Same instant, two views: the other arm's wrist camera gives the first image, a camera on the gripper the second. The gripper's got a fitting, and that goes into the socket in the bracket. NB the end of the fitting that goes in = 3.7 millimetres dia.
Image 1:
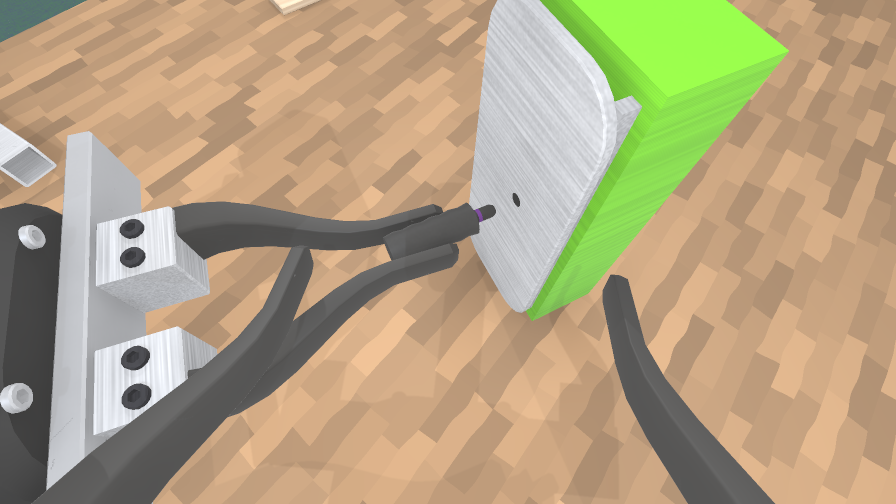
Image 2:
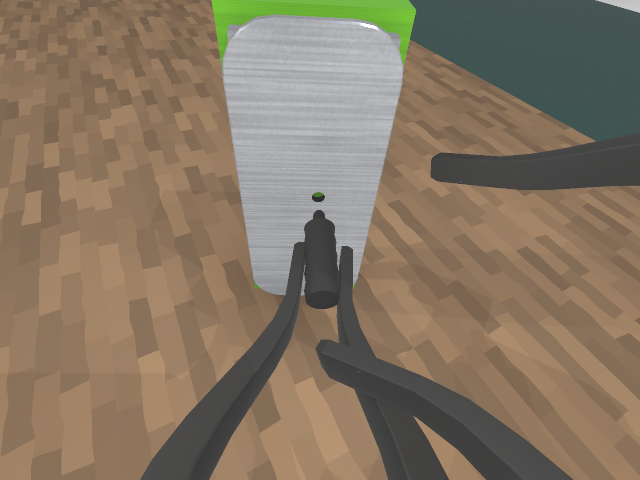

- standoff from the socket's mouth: 7 mm
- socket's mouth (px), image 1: (516, 199)
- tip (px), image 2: (318, 212)
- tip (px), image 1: (493, 209)
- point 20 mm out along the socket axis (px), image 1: (451, 226)
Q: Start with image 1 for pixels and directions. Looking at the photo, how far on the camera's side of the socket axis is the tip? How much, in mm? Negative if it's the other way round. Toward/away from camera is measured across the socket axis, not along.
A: 0
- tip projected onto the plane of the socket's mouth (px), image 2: (318, 197)
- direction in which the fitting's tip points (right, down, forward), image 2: [-0.03, -0.74, 0.67]
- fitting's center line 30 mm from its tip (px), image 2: (322, 297)
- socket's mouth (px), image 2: (318, 197)
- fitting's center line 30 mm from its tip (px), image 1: (392, 251)
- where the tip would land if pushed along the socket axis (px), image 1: (516, 200)
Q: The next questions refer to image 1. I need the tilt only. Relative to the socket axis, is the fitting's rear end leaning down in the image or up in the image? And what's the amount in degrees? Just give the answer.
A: 0°
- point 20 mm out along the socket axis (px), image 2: (320, 244)
